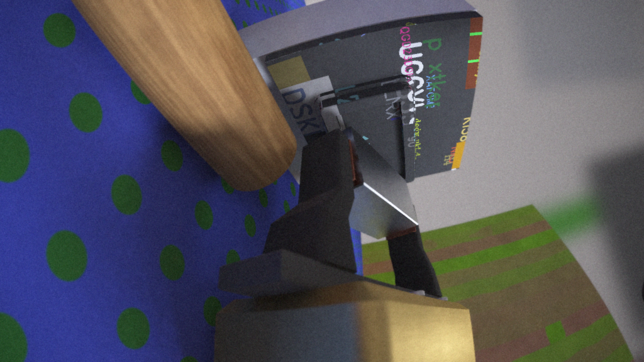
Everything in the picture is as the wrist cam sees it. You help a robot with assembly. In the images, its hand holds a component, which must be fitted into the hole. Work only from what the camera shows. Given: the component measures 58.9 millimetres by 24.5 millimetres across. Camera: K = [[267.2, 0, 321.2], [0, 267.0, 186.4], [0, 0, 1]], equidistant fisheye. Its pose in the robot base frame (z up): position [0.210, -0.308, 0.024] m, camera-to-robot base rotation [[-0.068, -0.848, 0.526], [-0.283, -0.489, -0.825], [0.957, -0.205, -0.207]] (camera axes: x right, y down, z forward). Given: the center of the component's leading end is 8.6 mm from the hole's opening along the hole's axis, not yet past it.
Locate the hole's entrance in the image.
x=377, y=152
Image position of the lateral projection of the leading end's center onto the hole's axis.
x=380, y=166
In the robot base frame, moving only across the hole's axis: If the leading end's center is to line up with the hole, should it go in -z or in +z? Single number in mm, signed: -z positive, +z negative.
-9.4
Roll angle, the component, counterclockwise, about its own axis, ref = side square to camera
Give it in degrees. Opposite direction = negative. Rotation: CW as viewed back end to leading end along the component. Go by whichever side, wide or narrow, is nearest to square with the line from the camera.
+23
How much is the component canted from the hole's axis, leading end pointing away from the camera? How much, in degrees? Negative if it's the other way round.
-2
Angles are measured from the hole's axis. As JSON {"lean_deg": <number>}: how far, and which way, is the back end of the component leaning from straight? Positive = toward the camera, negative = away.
{"lean_deg": -2}
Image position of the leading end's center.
x=361, y=168
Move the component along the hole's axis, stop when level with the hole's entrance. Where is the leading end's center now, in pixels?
x=359, y=154
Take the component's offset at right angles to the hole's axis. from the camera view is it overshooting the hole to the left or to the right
to the left
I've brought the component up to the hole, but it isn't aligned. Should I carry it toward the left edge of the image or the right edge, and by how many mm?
The right edge, 9.4 mm
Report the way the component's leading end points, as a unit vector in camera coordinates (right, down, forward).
[-0.11, -0.85, 0.51]
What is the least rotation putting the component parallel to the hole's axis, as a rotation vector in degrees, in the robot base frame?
[0, -2, -2]
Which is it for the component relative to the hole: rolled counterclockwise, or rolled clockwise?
Counterclockwise
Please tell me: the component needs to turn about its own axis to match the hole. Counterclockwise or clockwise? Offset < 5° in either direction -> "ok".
Clockwise
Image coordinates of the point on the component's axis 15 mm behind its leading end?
x=367, y=194
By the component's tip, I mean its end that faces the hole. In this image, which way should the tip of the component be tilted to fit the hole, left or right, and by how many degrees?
Right, 2 degrees
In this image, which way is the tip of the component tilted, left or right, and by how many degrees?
Left, 2 degrees
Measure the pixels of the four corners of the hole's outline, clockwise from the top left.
x=335, y=116, x=400, y=101, x=405, y=178, x=360, y=188
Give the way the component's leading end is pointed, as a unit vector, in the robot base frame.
[1.00, 0.02, -0.04]
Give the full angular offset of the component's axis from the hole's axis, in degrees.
3
